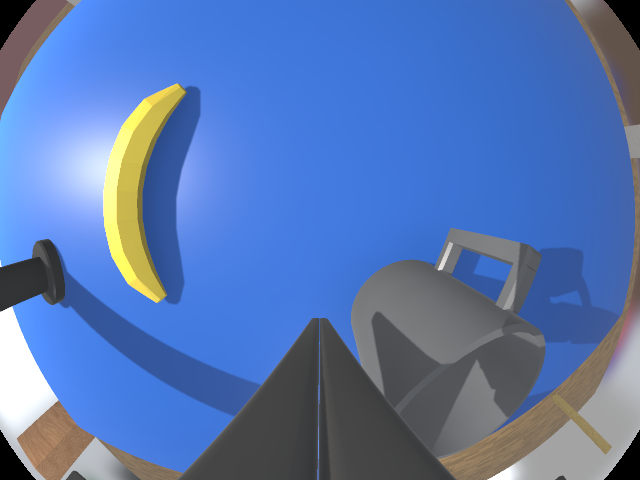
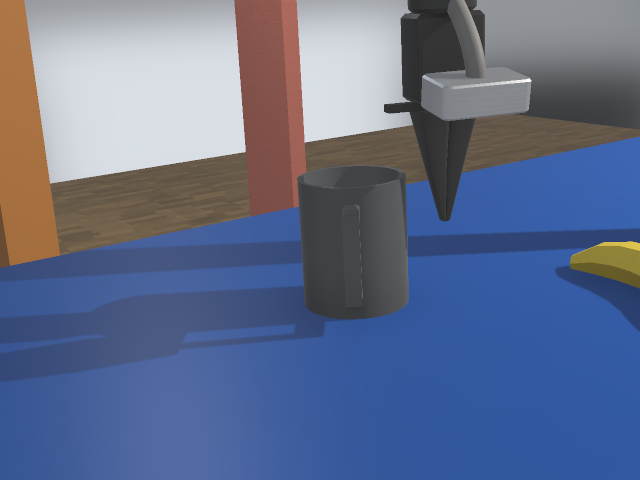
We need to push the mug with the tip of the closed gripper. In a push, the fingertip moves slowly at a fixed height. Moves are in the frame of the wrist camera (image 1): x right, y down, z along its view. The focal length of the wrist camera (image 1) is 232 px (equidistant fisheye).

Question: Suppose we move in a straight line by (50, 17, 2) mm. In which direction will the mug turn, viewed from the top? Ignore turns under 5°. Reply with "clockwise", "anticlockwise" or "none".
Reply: none

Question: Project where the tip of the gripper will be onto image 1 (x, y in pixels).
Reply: (422, 347)
